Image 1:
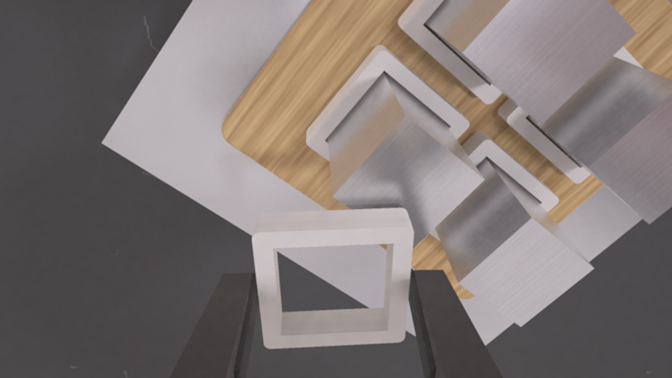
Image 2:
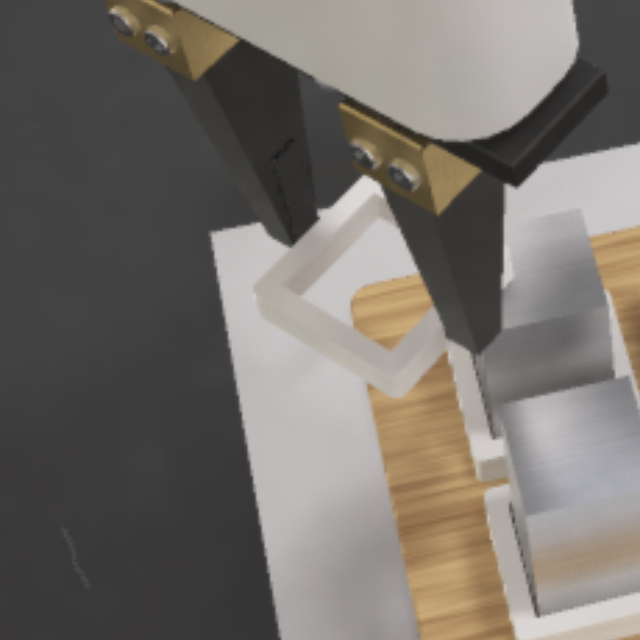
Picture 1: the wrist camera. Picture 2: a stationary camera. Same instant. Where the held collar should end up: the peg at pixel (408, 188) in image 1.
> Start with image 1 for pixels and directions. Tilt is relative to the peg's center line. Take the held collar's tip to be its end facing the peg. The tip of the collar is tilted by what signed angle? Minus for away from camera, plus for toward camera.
+2°

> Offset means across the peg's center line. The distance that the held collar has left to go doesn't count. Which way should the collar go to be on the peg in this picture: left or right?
right

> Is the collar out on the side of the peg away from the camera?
Yes

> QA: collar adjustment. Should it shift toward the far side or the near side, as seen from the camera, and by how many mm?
Near side, 16.9 mm
